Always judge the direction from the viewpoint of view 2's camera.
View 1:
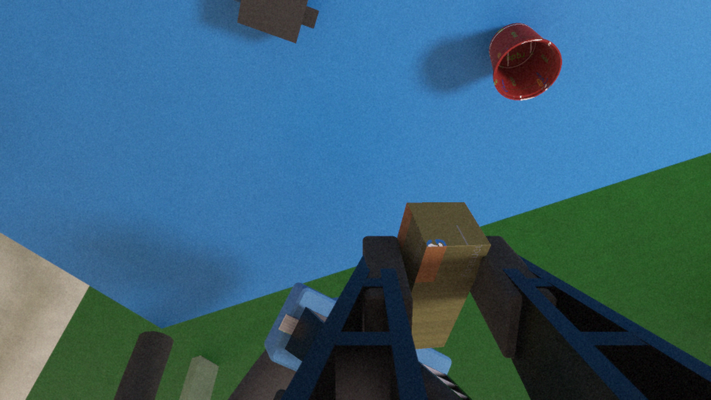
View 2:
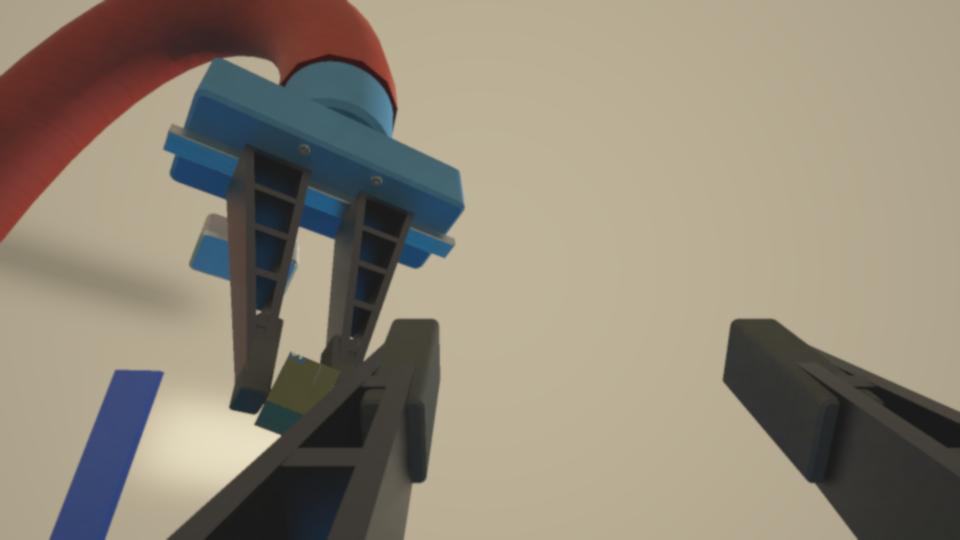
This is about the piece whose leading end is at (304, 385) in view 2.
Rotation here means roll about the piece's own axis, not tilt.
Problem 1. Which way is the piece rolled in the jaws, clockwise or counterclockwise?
Clockwise

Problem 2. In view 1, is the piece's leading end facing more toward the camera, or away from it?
Away

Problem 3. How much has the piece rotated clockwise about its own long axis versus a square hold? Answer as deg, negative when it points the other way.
11
